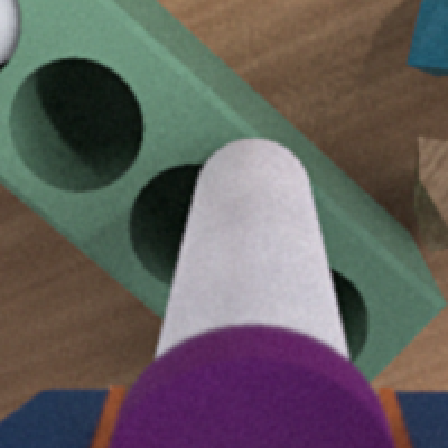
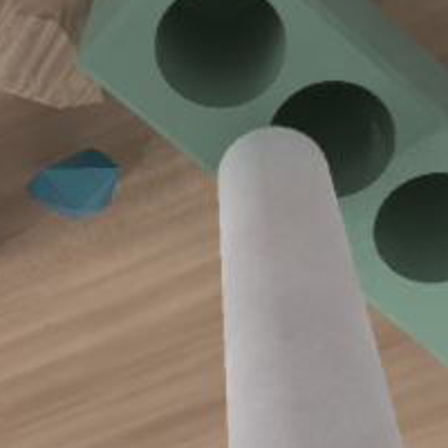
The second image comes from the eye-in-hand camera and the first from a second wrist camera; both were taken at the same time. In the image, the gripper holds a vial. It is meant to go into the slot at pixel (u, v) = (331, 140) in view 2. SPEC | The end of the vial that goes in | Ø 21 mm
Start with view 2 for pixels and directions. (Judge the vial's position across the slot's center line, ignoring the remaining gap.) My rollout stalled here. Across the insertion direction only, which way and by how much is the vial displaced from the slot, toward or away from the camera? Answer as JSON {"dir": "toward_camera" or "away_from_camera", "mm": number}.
{"dir": "away_from_camera", "mm": 4.0}
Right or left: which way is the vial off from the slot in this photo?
It's off to the left.
